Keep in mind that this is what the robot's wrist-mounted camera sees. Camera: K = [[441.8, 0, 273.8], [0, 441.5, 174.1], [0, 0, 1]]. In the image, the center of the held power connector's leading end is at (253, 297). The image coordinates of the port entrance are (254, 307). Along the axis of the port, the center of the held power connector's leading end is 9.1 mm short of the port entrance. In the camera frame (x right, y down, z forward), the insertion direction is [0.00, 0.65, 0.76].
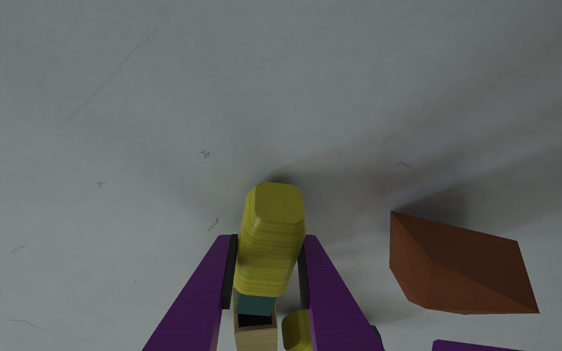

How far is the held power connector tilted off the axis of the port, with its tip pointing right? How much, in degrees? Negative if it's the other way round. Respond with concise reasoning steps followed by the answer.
Tip at (253, 297)
50 mm back along its center line: (276, 210)
If it were straight, that would be at (247, 224)
The difference has a component of 30.8 px right
At about 3.33 px/mm, that's 30.8 / 3.33 = 9.2 mm
Its tail end leans asin(9.2 / 50) = 11° that way, so its tip points left
So: -11
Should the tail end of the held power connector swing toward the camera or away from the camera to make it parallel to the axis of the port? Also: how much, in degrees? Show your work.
Tip at (253, 297)
50 mm back along its center line: (276, 210)
If it were straight, that would be at (247, 224)
The difference has a component of 12.8 px away from the camera
At about 2.75 px/mm, that's 12.8 / 2.75 = 4.7 mm
Its tail end leans asin(4.7 / 50) = 5° that way, so its tip points toward the camera
So: toward, 5 degrees
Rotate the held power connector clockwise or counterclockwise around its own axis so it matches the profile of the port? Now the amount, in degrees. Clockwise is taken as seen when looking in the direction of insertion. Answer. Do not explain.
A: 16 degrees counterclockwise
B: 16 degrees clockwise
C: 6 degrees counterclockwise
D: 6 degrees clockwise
C
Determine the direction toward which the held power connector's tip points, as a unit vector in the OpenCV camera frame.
[-0.17, 0.72, 0.67]
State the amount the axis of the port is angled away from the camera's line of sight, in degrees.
24 degrees
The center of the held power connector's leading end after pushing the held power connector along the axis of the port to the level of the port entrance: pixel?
(254, 307)
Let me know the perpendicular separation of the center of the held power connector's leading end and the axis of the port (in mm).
0.0 mm
